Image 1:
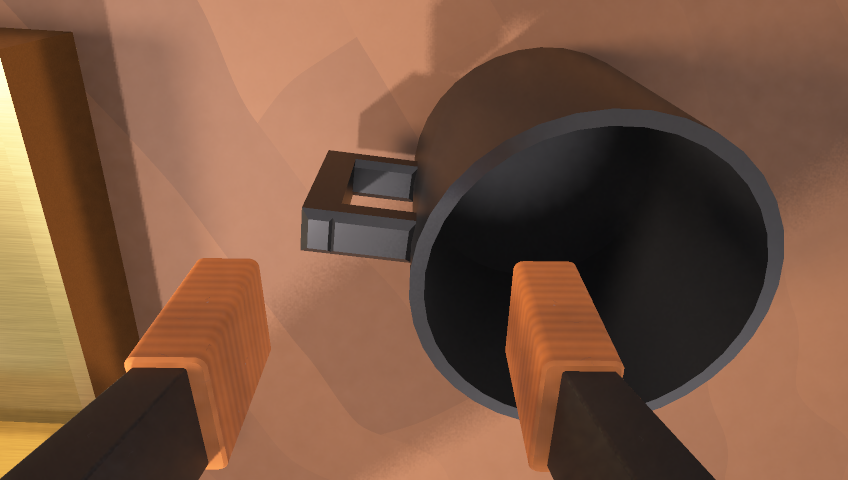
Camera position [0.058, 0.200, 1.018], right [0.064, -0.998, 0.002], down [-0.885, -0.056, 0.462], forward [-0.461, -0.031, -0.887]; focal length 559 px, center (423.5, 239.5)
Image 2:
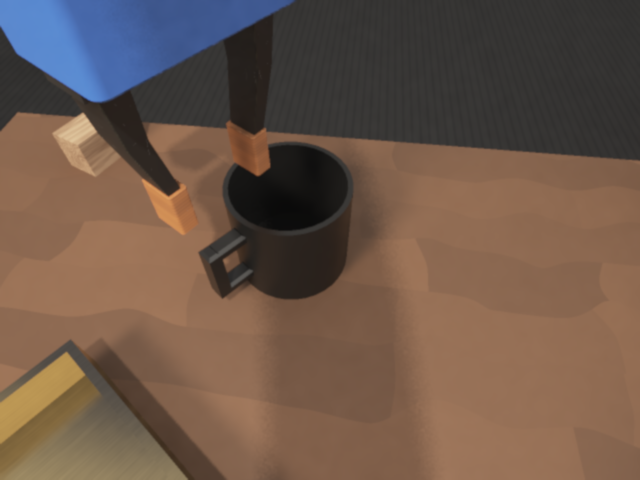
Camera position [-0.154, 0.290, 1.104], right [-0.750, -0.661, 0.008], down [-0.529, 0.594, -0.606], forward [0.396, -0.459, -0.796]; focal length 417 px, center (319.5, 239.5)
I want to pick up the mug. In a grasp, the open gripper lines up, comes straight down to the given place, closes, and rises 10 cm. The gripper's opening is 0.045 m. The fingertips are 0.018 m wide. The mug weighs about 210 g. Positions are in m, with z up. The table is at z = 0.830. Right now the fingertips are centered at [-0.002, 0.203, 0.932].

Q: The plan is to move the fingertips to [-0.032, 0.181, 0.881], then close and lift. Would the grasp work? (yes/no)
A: yes

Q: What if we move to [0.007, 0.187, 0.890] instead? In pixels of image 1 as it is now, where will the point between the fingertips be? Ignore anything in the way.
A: [463, 184]

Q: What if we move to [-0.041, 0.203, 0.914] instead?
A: [386, 400]

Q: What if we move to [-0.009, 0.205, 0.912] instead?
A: [381, 285]
